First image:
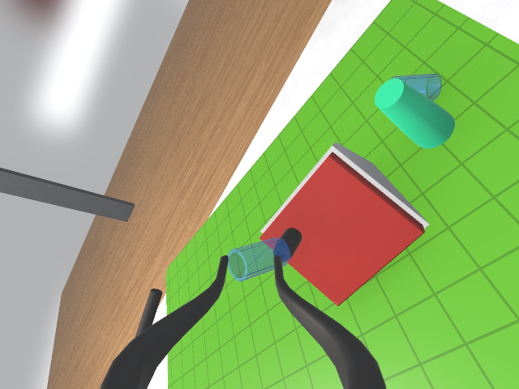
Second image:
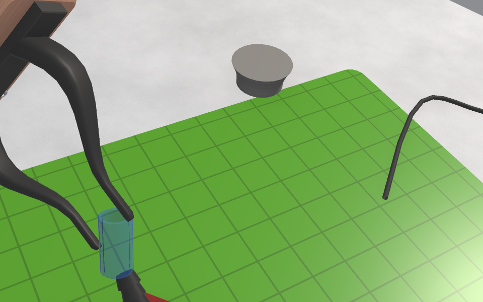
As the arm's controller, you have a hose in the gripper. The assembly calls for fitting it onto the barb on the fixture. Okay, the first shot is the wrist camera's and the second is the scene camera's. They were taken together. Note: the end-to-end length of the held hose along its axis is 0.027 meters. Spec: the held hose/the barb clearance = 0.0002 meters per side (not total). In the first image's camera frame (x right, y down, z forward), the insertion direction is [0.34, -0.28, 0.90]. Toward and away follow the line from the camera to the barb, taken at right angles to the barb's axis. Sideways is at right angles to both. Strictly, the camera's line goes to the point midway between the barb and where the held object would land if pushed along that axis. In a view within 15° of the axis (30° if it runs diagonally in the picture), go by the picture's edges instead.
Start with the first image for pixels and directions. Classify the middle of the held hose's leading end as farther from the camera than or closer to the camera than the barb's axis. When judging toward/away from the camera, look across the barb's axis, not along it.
closer

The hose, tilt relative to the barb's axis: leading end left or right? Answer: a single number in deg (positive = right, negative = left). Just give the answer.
27
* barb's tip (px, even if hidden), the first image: (281, 254)
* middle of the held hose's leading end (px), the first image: (279, 251)
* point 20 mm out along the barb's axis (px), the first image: (268, 273)
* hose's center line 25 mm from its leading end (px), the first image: (239, 264)
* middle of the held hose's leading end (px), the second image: (117, 269)
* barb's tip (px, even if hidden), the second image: (124, 273)
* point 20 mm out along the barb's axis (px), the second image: (106, 232)
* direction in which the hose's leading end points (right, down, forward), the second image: [-0.06, 0.93, 0.37]
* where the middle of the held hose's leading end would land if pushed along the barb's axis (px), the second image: (120, 277)
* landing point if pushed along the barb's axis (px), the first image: (281, 248)
